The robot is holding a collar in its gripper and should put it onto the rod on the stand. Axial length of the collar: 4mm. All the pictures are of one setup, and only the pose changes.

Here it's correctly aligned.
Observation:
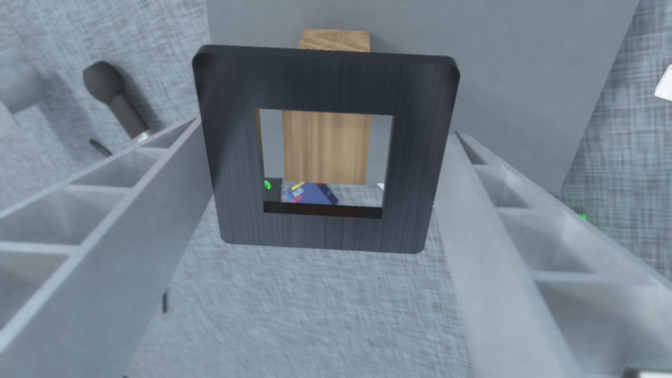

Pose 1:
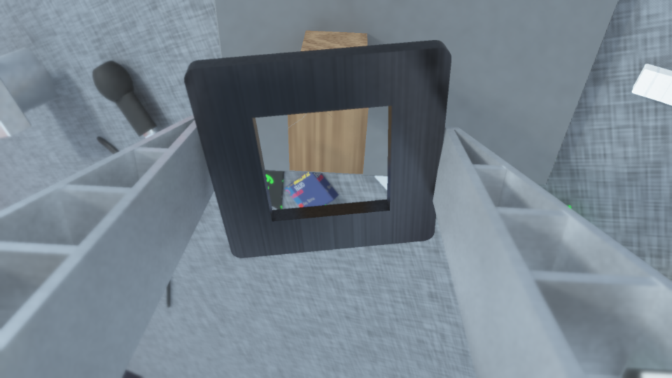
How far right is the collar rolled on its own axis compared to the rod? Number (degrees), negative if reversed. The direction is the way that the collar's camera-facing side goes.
-5
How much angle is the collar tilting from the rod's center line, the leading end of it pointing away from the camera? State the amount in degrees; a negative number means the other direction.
1
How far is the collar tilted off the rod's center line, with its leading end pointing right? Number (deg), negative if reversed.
-7
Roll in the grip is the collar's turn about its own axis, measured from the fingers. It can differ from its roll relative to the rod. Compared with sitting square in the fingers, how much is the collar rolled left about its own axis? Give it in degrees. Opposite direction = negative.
5
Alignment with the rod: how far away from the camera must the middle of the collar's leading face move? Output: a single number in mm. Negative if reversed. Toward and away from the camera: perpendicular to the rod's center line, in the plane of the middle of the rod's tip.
4.6

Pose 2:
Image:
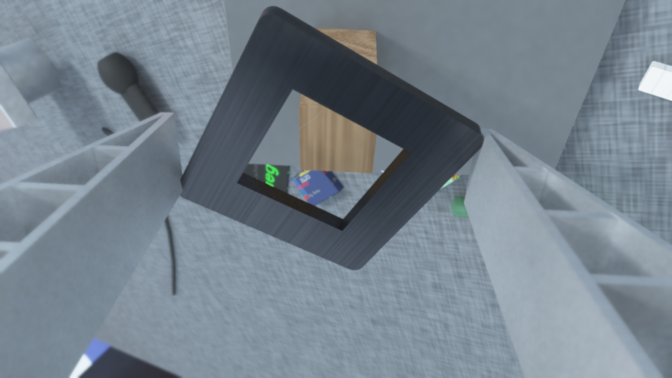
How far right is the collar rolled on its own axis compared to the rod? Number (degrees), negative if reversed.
29
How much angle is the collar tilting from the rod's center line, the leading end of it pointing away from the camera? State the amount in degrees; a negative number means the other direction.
0
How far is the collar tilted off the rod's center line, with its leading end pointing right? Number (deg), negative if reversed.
0
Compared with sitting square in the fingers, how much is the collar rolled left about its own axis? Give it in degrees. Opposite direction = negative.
-29
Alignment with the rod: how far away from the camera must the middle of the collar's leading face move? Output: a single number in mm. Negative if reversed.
5.8

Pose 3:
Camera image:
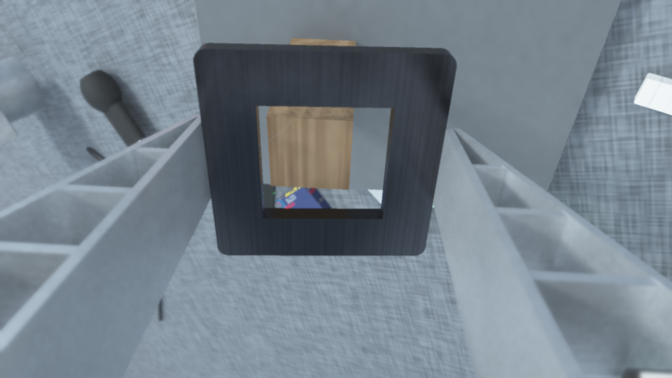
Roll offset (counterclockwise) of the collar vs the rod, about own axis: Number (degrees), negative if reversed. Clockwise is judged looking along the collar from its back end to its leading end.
0
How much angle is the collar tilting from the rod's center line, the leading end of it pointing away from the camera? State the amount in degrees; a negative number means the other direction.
6
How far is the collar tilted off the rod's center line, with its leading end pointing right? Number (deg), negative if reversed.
-4
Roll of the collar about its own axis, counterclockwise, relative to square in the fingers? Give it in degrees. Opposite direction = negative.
0
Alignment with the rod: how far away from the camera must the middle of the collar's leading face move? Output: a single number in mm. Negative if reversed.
3.1

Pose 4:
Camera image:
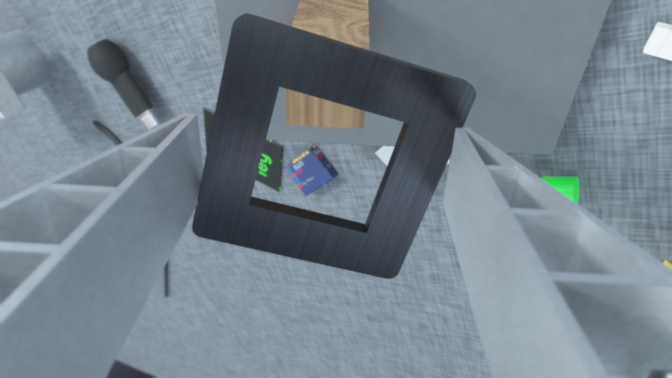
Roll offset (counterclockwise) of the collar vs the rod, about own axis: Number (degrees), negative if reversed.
-15
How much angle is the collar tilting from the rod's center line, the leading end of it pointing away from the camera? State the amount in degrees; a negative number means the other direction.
13
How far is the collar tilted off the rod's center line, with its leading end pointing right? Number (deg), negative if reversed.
-4
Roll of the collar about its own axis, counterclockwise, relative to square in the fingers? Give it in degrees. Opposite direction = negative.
-15
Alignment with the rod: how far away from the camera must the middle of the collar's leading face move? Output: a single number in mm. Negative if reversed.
-7.6

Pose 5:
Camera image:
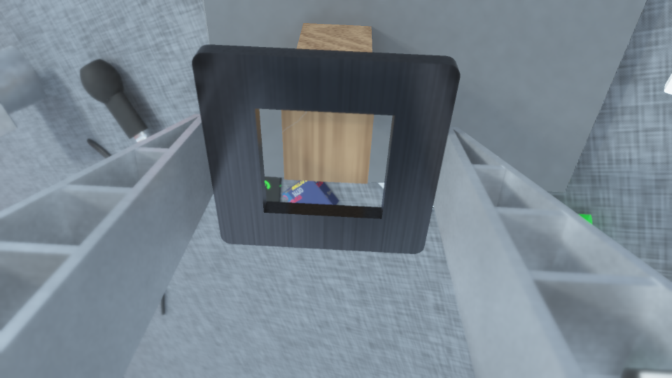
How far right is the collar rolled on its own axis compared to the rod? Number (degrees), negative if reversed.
0
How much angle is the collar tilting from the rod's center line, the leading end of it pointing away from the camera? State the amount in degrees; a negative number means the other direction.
0
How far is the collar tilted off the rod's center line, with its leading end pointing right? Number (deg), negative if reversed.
0
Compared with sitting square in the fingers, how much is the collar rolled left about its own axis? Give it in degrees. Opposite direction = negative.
0
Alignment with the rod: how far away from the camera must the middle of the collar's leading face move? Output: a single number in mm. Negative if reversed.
-2.6

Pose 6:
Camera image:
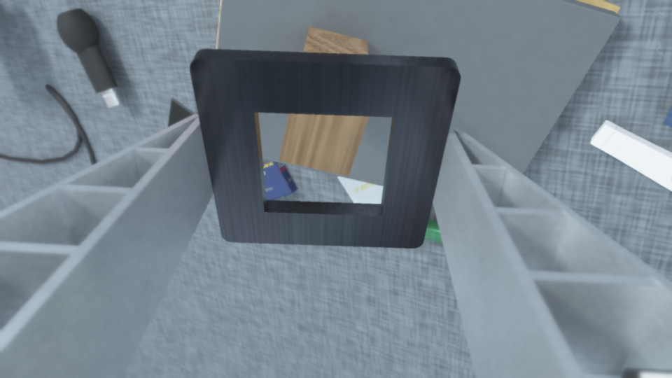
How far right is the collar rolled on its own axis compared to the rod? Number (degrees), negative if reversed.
-12
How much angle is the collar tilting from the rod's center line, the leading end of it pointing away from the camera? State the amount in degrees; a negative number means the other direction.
-3
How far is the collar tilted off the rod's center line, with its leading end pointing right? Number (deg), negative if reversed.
-2
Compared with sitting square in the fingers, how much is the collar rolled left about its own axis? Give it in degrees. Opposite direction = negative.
0
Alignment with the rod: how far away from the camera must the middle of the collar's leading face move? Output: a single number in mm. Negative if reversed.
6.1
